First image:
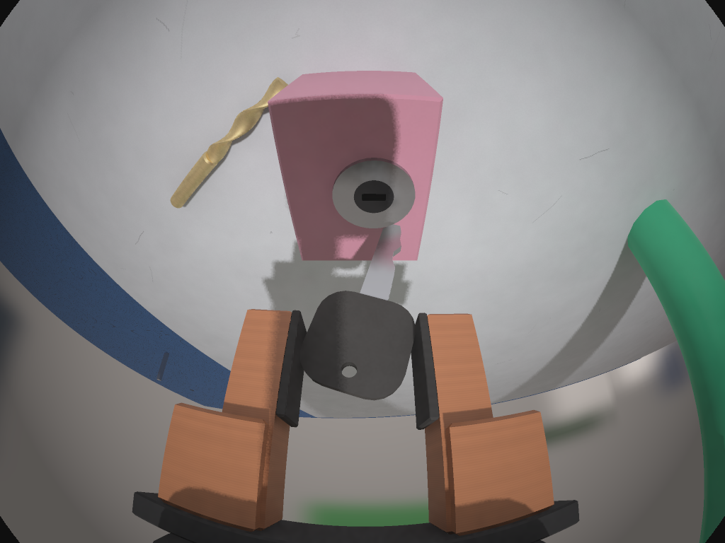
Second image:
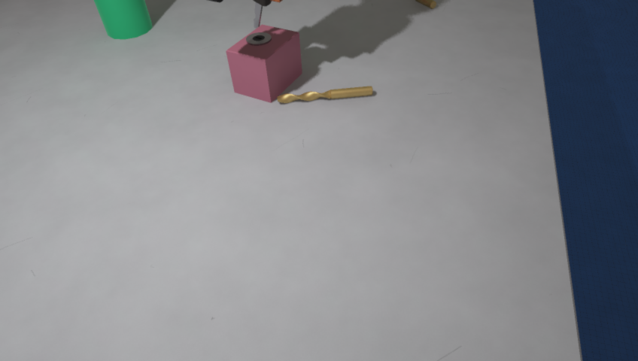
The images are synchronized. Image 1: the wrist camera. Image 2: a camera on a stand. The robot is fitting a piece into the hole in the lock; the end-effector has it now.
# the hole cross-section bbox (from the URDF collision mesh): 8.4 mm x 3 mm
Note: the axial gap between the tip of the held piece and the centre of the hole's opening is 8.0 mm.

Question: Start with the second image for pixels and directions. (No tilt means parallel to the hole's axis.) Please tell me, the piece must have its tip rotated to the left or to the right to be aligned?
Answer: To the right.
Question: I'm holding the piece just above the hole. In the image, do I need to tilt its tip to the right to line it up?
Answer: Yes
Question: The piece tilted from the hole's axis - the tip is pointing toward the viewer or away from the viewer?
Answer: Away
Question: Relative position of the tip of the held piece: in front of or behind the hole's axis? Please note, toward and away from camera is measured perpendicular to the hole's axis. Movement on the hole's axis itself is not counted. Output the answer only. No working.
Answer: Behind
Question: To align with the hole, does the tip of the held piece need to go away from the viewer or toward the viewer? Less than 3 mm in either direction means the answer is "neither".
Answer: Toward
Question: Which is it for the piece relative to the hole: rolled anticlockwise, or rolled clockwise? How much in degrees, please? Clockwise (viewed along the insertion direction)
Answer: 2° clockwise
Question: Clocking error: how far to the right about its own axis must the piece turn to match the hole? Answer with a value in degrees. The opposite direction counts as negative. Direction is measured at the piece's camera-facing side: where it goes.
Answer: 2
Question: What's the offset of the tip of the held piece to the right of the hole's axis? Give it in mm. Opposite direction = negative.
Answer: -1.6
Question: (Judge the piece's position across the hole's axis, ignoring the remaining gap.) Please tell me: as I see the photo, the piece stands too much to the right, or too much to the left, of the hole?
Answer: Too much to the left
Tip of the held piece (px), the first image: (396, 227)
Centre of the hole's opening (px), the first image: (373, 197)
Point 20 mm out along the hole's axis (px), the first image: (375, 235)
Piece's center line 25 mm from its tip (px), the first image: (377, 285)
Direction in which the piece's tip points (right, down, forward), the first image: [0.29, -0.78, 0.56]
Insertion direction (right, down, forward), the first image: [0.01, -0.77, 0.64]
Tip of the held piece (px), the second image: (255, 27)
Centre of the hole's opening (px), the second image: (258, 38)
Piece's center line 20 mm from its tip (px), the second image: (258, 11)
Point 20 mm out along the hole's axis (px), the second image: (256, 21)
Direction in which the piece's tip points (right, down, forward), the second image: [-0.24, 0.64, 0.73]
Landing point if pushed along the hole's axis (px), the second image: (256, 34)
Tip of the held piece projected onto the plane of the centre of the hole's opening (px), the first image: (394, 213)
